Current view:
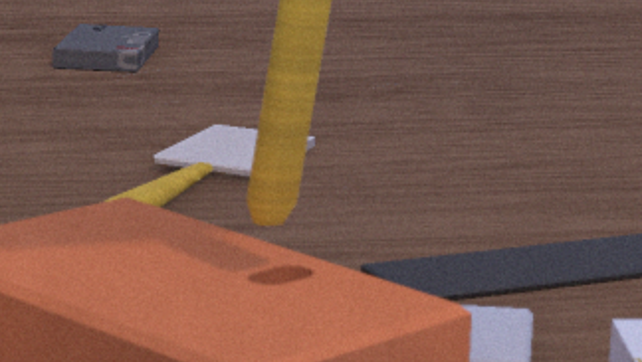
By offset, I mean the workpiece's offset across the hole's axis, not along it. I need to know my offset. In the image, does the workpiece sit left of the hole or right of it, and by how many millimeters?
Left of it, 2.5 mm
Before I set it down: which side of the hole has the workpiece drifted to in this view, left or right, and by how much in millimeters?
Left, 2.5 millimeters
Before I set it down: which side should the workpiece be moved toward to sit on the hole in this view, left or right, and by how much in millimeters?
Right, 2.5 millimeters
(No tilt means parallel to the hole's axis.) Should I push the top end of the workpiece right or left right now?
Left
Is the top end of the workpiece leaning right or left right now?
Right
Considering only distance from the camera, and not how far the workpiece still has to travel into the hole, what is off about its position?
It is too far from the camera
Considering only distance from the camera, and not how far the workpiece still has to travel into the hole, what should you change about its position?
Move it closer to the camera
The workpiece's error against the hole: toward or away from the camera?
Away
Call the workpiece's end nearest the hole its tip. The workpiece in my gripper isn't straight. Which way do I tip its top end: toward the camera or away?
Toward the camera.
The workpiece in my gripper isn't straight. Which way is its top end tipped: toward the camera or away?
Away from the camera.
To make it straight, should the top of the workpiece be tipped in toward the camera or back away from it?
It should be tipped 3 degrees in toward the camera.
